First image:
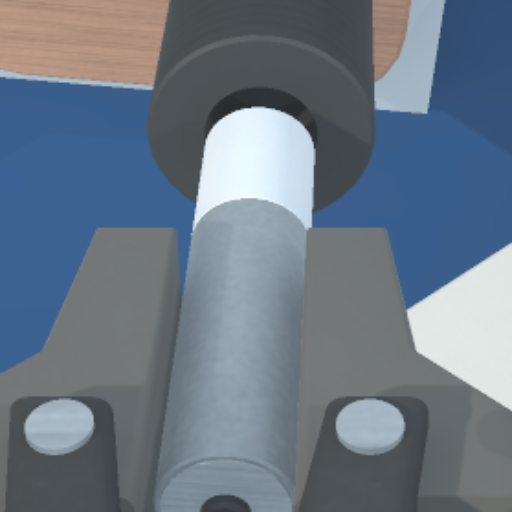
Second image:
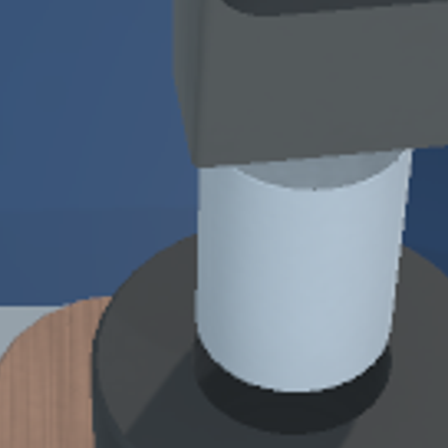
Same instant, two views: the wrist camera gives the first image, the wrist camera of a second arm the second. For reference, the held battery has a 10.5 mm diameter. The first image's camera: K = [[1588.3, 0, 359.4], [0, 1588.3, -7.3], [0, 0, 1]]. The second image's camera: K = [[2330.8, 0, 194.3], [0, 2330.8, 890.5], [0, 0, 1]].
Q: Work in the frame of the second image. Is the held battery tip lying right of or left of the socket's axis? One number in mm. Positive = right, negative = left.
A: 0.0
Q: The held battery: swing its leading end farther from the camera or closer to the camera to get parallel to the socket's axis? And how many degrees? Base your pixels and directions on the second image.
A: farther, 0.4°
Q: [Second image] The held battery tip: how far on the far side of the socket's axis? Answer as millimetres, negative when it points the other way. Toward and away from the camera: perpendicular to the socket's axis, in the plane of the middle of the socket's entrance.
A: 0.0
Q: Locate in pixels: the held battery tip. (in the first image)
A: (259, 150)
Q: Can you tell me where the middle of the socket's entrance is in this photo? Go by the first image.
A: (261, 134)
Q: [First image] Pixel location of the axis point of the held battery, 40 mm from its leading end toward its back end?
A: (230, 467)
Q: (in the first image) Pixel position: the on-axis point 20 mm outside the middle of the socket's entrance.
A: (250, 269)
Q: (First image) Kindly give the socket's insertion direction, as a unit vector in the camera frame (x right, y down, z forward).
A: [-0.01, -0.50, 0.86]
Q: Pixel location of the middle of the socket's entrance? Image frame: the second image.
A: (291, 357)
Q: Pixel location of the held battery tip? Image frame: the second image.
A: (293, 323)
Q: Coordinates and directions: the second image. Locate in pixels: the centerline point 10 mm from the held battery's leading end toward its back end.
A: (303, 181)
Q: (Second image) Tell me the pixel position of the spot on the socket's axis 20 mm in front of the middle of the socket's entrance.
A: (309, 65)
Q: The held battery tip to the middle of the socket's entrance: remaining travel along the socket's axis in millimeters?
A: 2.6 mm
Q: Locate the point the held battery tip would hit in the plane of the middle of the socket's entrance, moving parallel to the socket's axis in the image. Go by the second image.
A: (291, 357)
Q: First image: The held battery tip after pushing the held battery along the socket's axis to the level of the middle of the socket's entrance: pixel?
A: (261, 134)
